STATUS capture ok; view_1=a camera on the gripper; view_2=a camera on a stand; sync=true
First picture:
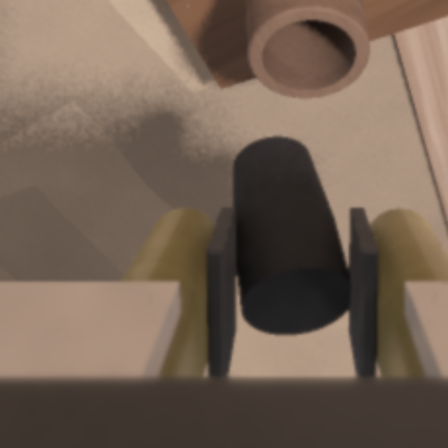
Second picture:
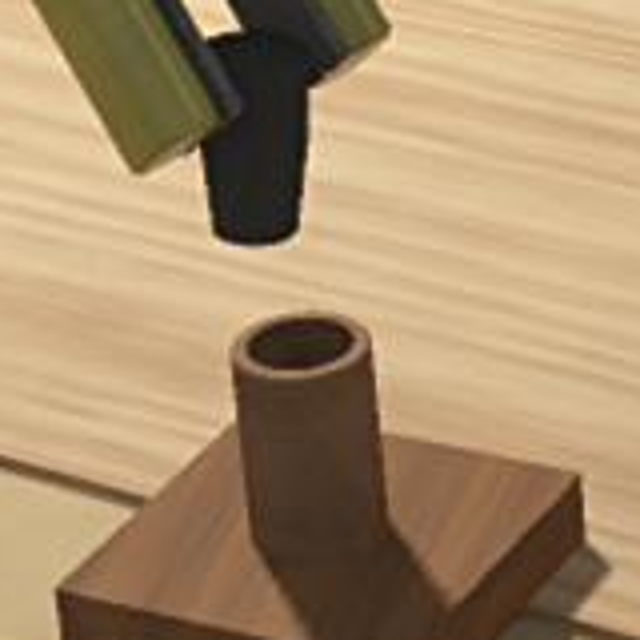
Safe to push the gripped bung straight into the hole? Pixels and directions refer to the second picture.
No. Swing the gripped bung's rear end 5° left and 3° closer to the camera, pivoting on its tip. Move the gripped bung 4.4 mm right and 5.6 mm farther from the camera. Then slide it straight in.
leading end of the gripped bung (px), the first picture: [272, 163]
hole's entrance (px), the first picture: [309, 56]
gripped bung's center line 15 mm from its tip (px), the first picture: [286, 242]
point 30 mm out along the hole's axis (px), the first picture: [321, 198]
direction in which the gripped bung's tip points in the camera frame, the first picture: [-0.15, -0.76, 0.63]
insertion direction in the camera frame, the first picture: [-0.05, -0.76, 0.64]
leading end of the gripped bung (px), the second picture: [255, 229]
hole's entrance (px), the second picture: [300, 343]
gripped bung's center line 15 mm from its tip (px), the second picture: [253, 125]
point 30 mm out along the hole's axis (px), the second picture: [279, 147]
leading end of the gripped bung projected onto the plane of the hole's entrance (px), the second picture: [270, 366]
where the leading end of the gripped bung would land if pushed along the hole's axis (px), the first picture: [267, 66]
